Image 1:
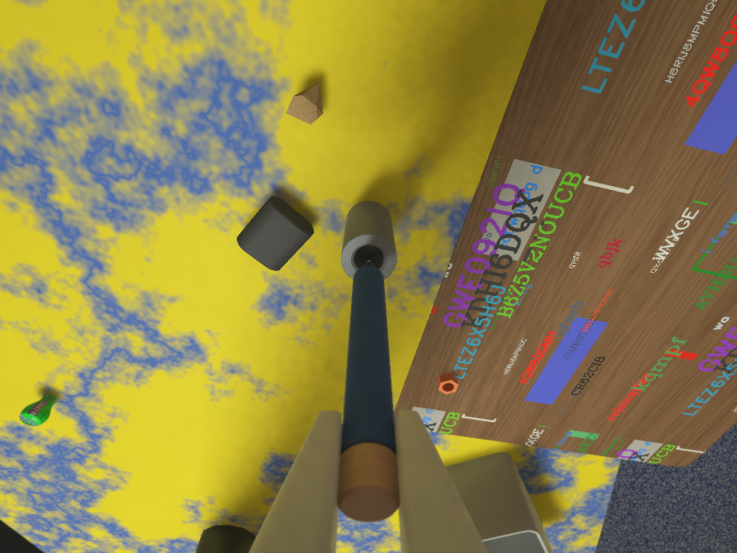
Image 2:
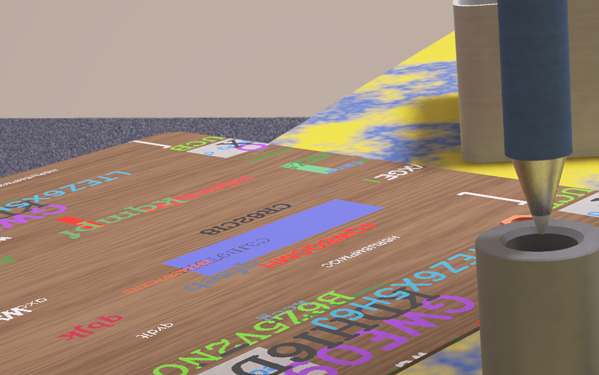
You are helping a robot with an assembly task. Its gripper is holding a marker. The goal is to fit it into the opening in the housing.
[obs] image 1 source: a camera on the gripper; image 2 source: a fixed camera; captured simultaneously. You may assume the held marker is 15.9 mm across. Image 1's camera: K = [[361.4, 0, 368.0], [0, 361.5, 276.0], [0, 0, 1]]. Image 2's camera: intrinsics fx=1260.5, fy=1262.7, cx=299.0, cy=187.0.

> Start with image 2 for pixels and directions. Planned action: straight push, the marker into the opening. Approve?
Yes. It's lined up and straight, so push it straight in.
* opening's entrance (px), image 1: (368, 260)
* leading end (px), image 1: (368, 261)
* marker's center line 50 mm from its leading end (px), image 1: (368, 314)
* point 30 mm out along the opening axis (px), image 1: (368, 288)
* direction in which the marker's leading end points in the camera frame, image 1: [0.00, -0.50, 0.86]
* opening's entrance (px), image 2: (541, 238)
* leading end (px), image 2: (541, 233)
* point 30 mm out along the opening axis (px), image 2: (536, 116)
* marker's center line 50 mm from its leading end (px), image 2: (533, 26)
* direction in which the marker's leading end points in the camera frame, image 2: [0.09, 0.96, 0.26]
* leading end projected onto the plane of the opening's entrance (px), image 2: (542, 238)
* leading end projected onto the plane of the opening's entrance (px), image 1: (368, 260)
